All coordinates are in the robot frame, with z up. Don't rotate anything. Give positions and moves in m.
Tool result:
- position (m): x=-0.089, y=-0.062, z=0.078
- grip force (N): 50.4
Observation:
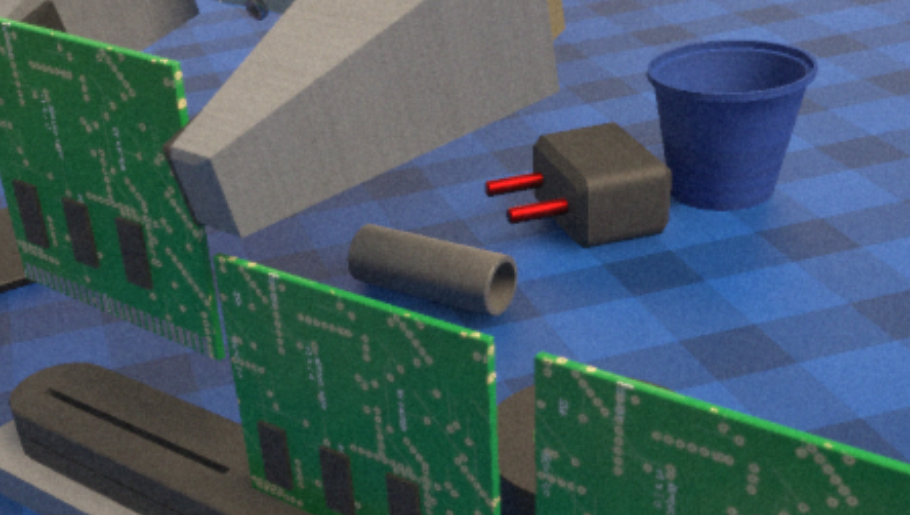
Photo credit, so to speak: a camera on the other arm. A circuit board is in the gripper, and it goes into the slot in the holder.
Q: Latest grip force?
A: 50.4 N

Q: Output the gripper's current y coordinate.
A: -0.062 m

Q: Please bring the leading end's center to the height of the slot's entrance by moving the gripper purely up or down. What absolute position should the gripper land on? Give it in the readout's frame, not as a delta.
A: x=-0.089, y=-0.062, z=0.052
